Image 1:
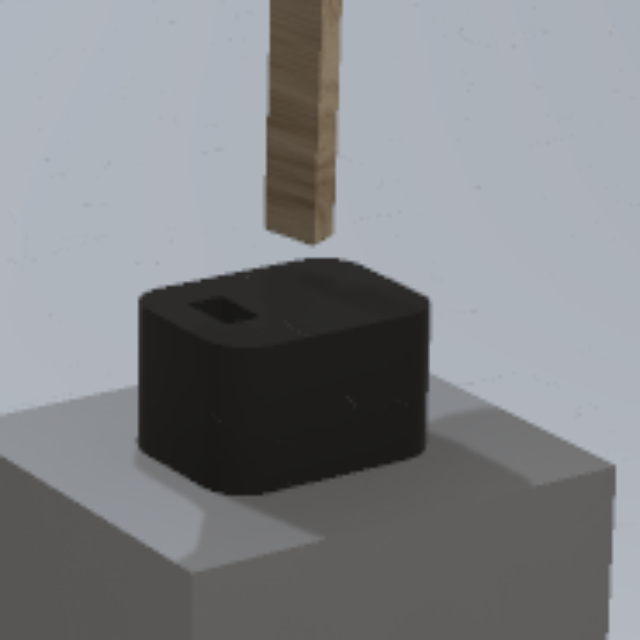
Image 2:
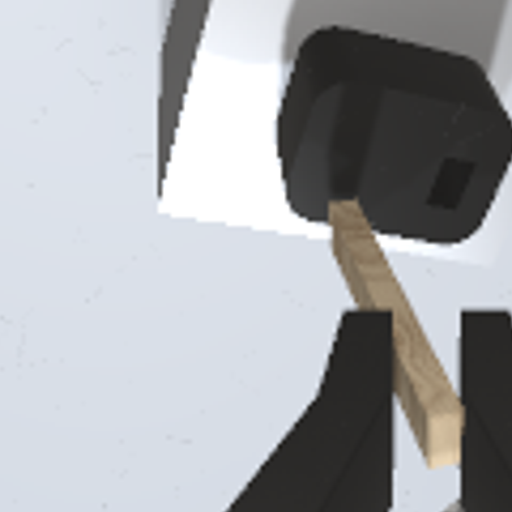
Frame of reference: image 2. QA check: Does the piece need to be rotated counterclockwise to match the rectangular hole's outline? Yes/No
No
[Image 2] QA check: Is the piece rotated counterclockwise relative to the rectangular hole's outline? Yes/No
Yes
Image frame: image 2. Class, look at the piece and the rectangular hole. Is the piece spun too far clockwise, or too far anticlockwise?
anticlockwise
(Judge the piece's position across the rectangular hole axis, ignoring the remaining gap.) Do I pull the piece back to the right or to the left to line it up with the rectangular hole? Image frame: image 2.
right
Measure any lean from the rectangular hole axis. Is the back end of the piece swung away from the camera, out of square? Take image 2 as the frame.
No
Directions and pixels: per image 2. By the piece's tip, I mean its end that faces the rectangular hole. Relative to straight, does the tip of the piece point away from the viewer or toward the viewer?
away
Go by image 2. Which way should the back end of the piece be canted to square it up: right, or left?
It should be canted left.
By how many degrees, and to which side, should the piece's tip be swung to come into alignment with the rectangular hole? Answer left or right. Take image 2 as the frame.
7 degrees, right
